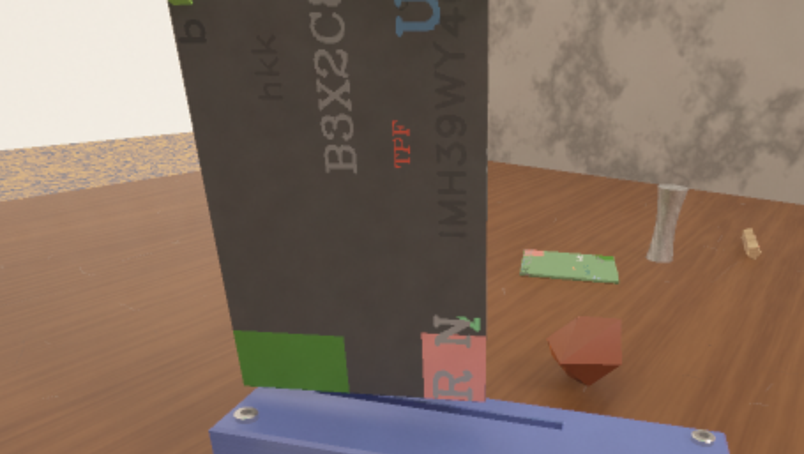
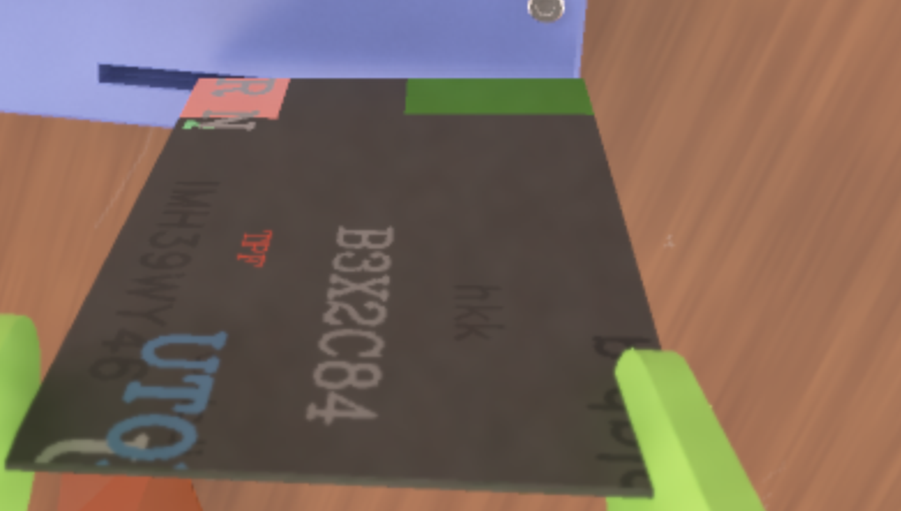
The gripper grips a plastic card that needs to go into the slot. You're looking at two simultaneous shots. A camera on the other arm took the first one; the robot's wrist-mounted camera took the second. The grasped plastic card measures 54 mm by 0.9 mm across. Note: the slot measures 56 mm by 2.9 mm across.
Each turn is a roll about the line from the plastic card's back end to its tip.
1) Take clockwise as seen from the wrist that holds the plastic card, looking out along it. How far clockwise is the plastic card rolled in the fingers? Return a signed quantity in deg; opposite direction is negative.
-4
